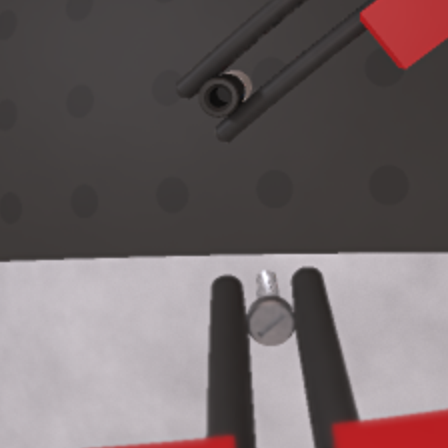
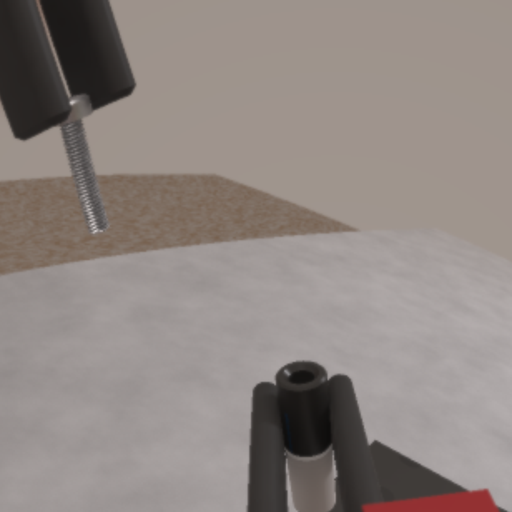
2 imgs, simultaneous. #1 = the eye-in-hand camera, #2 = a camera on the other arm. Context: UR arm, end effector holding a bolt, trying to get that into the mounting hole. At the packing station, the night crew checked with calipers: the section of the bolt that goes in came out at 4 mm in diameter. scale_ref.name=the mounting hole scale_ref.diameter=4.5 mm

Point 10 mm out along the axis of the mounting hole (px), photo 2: x=295, y=320
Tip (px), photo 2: x=99, y=229
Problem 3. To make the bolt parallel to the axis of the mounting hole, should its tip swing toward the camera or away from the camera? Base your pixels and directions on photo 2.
Toward
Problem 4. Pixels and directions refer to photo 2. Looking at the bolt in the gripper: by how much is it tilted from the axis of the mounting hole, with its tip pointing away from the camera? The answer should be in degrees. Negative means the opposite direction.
5.9
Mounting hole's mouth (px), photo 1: x=218, y=97
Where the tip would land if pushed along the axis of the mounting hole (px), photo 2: x=132, y=357
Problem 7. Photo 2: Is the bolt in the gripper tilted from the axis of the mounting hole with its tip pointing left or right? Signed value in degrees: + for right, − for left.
2.4
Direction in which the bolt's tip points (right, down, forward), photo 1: [-0.13, -0.35, 0.93]
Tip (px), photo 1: x=266, y=279
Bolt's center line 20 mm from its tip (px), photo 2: x=69, y=118
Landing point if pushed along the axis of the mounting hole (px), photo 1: x=274, y=238
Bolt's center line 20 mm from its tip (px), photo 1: x=270, y=318
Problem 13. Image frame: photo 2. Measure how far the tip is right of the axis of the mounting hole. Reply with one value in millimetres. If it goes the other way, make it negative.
-28.9
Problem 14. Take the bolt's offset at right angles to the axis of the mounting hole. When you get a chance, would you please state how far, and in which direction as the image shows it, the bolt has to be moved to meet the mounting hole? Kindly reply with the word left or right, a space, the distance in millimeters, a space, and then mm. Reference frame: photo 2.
right 28.9 mm
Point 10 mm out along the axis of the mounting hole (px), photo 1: x=211, y=102
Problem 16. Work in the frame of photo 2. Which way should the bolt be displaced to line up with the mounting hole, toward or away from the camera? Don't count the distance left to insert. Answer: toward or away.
toward
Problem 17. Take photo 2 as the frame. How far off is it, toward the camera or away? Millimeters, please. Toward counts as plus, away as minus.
-17.5 mm
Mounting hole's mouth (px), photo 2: x=300, y=373
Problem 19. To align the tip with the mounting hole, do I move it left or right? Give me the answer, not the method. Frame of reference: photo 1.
Left
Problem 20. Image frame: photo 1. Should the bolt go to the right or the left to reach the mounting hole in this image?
The left
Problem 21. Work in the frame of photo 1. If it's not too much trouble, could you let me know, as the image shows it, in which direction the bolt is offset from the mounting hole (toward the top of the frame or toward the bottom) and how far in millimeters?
Toward the bottom of the frame, 31.9 mm
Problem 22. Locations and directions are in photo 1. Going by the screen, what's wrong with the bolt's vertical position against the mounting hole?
It's low
